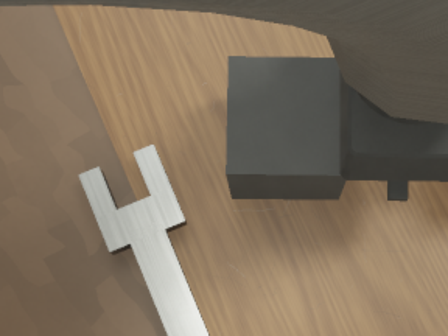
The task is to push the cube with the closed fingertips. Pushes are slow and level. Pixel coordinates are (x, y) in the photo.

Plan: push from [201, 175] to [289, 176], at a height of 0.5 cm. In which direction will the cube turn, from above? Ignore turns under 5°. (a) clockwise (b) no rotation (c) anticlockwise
c
